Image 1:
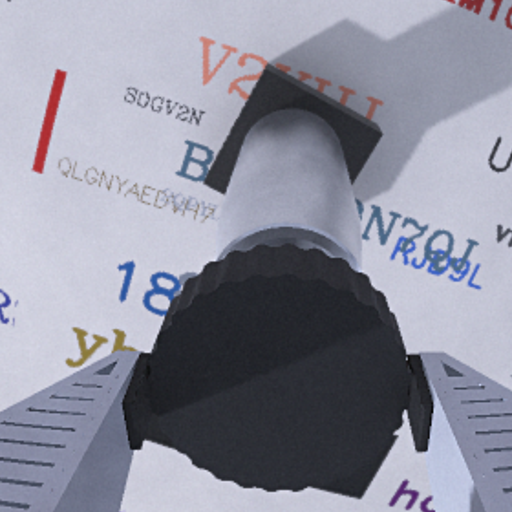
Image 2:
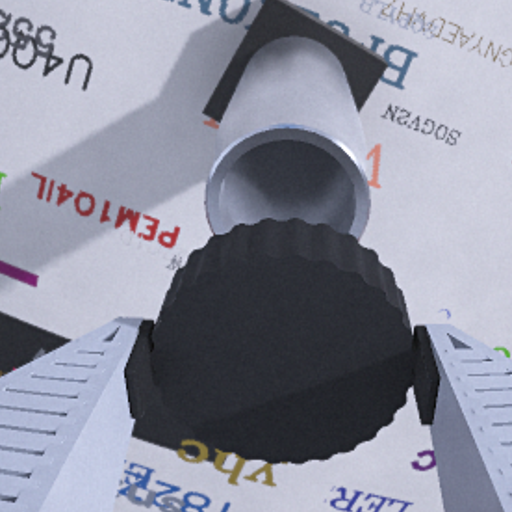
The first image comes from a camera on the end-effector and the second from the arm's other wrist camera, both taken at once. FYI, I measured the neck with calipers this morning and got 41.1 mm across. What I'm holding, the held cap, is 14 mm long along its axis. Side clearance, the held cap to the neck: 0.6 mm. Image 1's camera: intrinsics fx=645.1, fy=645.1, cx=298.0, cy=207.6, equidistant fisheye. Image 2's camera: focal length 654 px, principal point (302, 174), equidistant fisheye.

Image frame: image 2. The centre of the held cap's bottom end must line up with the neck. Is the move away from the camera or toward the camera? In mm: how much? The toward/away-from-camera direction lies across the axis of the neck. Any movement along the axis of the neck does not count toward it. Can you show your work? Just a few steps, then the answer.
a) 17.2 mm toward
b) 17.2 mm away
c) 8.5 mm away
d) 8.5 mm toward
Image 2: leading end at (284, 328), neck at (287, 206)
Image 1: leading end at (280, 356), neck at (286, 297)
Let g be the gap along the axis, d the offset away from image 2's camera, and s the offset to the right in image 2
s ≈ 0.8 mm
In image 2 it looks 23.6 mm out along the axis: 0.38 g + 0.93 d - 0.01 s = 23.6
In image 1 it looks 11.5 mm out along the axis: 0.46 g - 0.89 d = 11.5
Solving: g = 41.4 mm, d = 8.5 mm
=> d

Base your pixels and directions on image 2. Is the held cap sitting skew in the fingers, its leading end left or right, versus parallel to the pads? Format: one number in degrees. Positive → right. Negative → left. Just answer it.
0
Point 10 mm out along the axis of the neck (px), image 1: (285, 316)
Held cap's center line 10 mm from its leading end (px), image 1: (279, 384)
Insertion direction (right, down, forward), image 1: [0.00, -0.33, 0.94]
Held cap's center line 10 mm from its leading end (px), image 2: (283, 360)
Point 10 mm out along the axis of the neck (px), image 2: (286, 222)
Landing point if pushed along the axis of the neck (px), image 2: (288, 238)
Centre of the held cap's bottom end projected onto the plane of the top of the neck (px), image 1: (284, 267)
